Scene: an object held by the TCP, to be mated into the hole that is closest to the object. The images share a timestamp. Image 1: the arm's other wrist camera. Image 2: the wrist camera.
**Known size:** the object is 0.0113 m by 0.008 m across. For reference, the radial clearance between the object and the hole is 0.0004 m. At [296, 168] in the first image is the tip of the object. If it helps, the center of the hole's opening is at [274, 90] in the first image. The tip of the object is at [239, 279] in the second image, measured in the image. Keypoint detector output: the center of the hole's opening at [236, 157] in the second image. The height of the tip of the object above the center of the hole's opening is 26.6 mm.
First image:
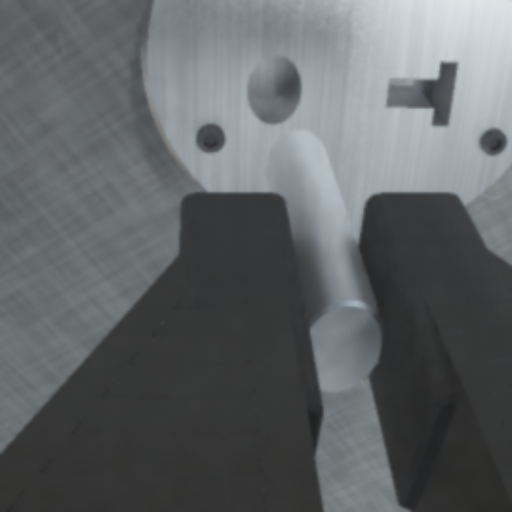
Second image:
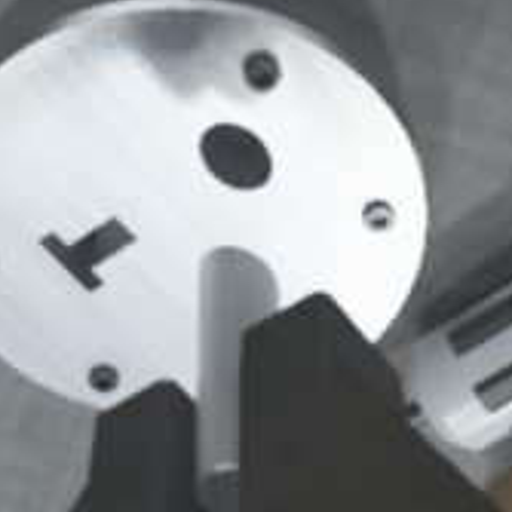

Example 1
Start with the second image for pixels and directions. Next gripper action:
It's lined up and straight, so push it straight in.
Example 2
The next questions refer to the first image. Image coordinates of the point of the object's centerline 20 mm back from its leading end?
[319, 259]
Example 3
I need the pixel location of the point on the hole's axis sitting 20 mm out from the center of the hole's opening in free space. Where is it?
[289, 144]
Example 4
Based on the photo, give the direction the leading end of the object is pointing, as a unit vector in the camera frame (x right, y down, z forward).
[0.00, -0.51, 0.86]
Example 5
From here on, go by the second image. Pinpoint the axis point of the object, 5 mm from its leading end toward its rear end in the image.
[240, 306]
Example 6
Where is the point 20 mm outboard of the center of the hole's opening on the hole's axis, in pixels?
[239, 245]
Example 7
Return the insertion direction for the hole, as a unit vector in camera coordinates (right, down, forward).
[-0.03, -0.62, 0.79]
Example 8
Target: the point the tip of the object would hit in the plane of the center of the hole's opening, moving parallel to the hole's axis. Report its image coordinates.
[234, 157]
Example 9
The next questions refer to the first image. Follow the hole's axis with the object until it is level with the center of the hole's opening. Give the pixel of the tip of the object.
[275, 91]
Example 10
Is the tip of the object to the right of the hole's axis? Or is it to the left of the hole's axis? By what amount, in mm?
0.1 mm right
